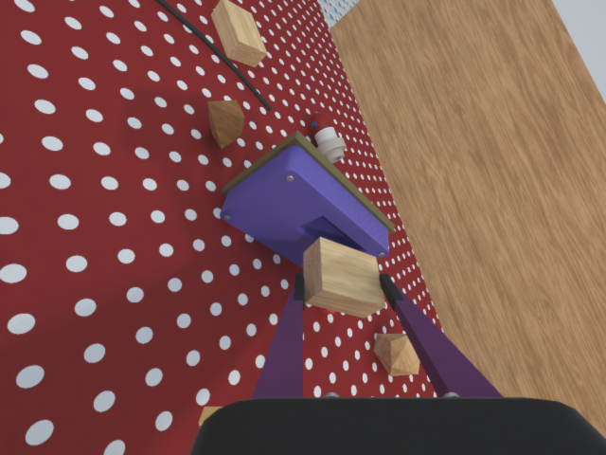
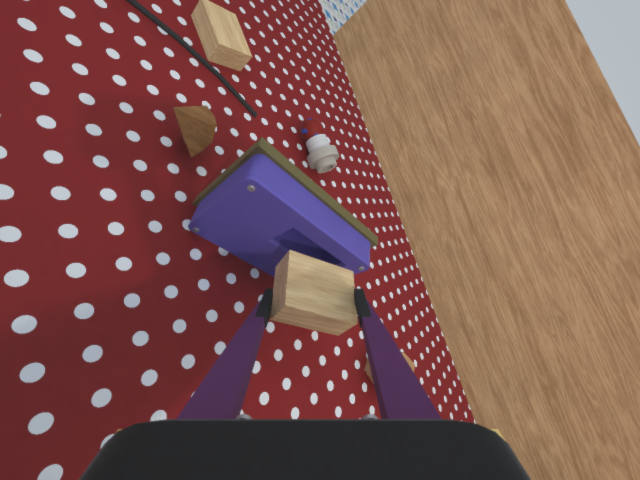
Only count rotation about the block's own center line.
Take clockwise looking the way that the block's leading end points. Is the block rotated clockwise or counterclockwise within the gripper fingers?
Clockwise
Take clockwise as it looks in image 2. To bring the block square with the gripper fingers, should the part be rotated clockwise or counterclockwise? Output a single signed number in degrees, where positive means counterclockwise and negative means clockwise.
+30
